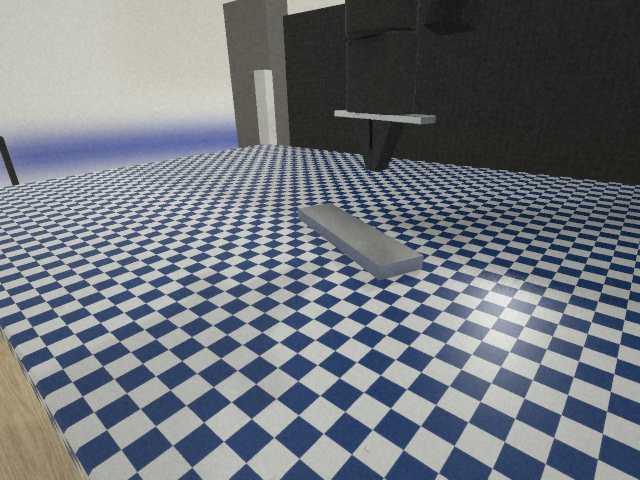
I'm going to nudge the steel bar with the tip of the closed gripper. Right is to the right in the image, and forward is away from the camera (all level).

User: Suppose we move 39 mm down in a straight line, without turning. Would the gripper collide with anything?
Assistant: No
